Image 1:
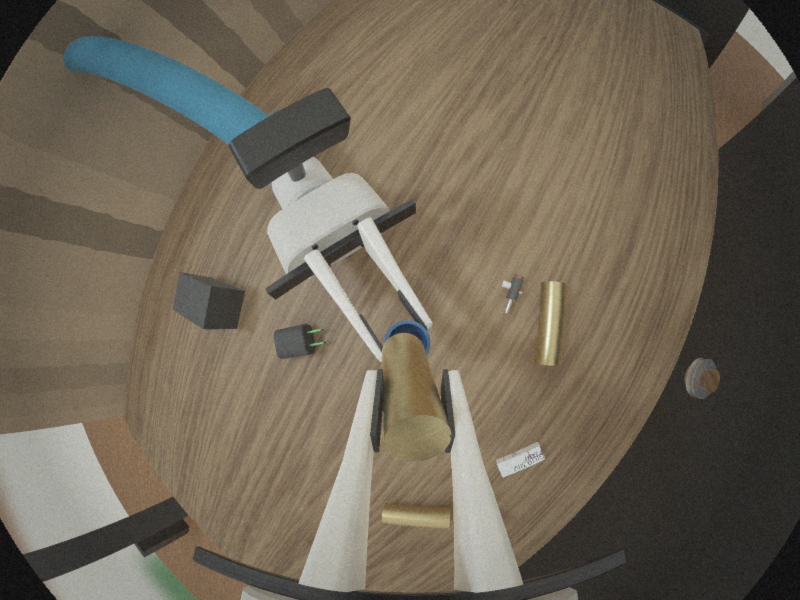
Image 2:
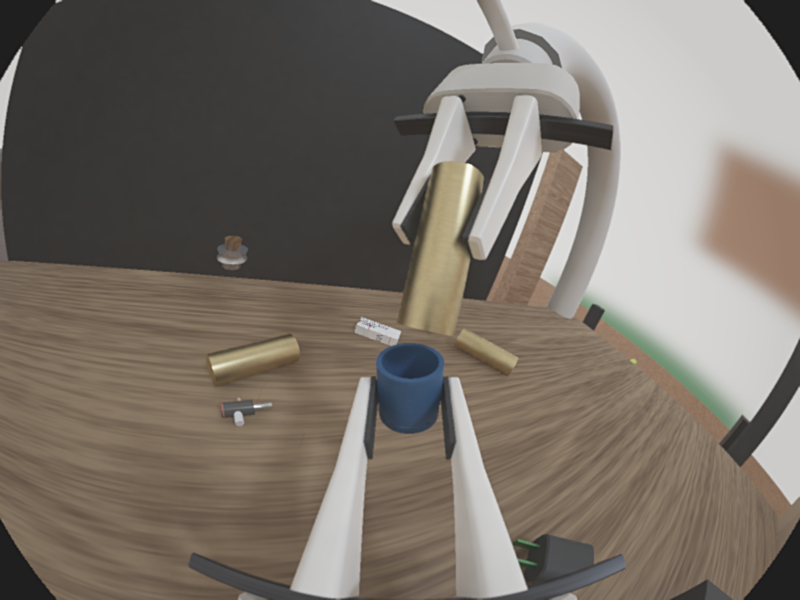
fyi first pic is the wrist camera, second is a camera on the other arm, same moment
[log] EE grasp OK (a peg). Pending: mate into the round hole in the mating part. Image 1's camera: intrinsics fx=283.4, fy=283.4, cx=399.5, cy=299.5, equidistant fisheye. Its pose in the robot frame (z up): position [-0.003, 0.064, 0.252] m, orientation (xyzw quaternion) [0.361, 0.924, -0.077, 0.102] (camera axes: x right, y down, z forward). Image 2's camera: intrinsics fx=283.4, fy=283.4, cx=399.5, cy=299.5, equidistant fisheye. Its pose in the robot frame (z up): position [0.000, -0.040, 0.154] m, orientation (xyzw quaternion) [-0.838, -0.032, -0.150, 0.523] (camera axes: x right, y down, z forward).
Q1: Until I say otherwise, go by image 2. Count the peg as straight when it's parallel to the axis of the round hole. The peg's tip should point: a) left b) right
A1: b

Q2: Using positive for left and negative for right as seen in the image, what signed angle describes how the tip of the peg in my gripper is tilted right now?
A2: 10.8°

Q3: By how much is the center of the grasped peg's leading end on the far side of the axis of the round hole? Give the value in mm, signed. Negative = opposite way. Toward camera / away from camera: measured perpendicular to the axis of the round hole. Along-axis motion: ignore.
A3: 3.6

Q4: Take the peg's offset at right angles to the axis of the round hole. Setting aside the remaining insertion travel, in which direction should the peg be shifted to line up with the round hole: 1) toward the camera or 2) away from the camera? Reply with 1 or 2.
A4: 1

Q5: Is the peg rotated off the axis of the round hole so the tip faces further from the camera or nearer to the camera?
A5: Nearer

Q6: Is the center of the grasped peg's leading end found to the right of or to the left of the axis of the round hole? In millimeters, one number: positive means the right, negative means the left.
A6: 5.4

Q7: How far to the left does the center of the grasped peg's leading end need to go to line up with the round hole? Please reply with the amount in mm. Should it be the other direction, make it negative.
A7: 5.4

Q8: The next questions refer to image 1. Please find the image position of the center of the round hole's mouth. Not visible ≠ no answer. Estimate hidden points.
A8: [407, 343]

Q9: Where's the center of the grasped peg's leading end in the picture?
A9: [403, 352]

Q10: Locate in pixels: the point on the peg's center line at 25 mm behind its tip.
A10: [407, 376]

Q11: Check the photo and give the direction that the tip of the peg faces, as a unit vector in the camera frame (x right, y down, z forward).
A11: [-0.07, -0.28, 0.96]

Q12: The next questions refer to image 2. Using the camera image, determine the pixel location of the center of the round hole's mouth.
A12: [410, 360]

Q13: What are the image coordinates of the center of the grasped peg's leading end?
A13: [425, 329]

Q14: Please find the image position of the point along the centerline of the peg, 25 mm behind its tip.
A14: [438, 268]

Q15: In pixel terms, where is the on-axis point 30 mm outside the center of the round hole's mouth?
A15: [412, 291]

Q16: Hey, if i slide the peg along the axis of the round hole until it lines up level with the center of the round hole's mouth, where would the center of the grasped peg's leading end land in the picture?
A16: [423, 356]

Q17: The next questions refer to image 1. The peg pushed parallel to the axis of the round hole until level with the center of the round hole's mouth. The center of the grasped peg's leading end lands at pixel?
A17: [402, 352]

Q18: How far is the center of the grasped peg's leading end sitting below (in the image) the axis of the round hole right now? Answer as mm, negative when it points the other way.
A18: 5.8

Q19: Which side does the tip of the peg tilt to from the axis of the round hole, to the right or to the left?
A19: Left
